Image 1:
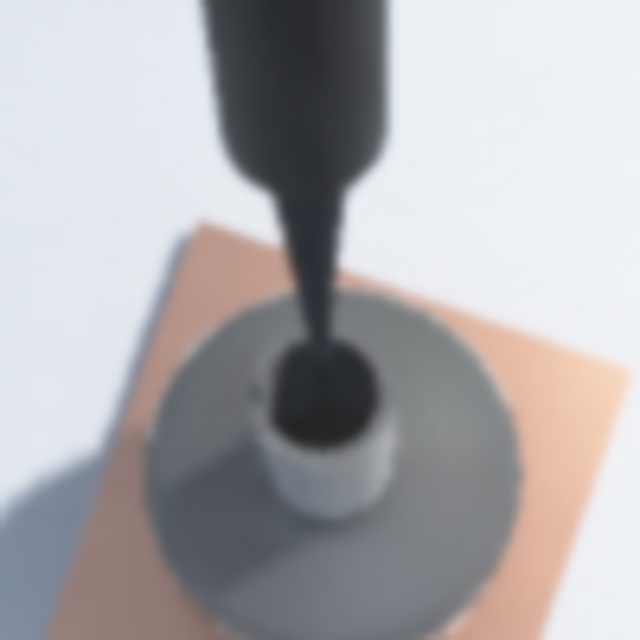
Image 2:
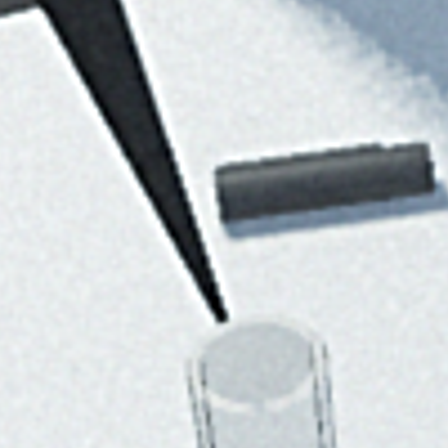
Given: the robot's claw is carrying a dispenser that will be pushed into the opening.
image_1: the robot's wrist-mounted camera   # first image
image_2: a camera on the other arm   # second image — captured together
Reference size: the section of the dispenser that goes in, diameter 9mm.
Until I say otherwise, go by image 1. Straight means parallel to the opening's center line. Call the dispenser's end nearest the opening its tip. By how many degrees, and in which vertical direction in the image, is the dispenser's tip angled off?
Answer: 12° down
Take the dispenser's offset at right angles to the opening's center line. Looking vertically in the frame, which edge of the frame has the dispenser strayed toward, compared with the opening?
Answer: The top edge
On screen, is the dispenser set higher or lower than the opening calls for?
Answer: higher
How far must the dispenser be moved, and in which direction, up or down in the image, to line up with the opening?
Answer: 3.2 mm down
